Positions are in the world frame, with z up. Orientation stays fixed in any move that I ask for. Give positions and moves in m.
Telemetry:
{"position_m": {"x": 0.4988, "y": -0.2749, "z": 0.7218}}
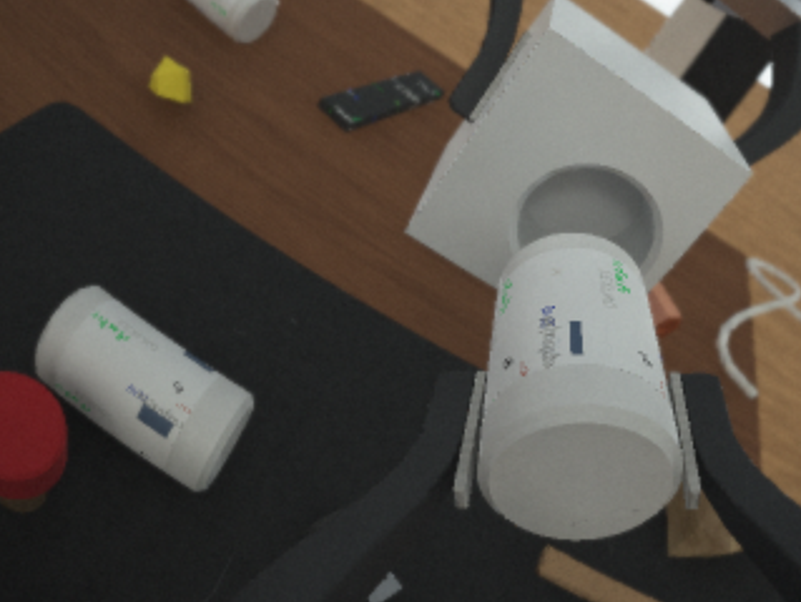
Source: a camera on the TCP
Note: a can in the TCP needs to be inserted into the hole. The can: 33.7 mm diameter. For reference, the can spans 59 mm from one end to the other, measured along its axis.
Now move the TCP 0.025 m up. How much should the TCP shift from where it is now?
{"x": 0.0000, "y": 0.0000, "z": 0.0250}
